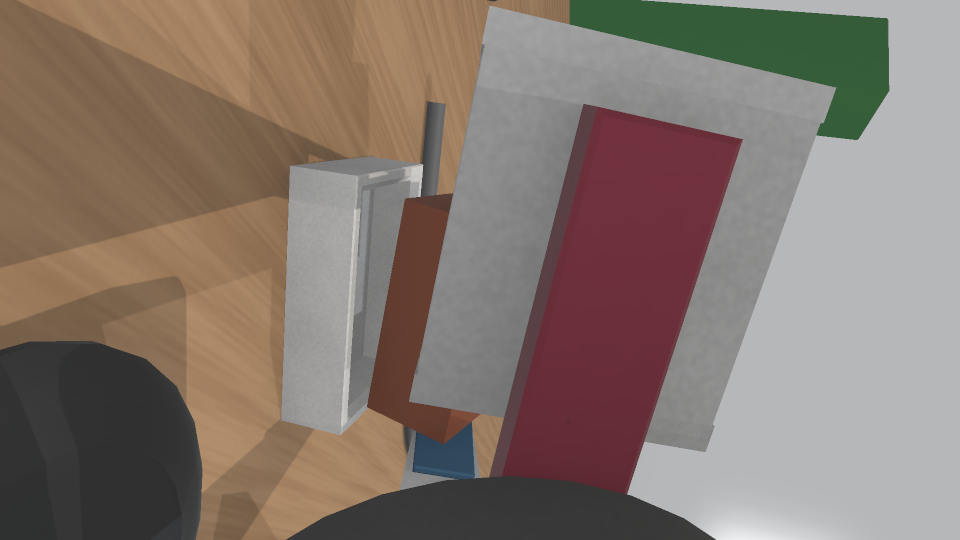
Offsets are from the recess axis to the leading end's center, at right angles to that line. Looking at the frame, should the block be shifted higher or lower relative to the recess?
Lower
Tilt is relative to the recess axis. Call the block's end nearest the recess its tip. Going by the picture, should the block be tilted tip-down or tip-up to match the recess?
tip-down
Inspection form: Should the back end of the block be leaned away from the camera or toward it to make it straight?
The back end should be leaned 9° away from the camera.
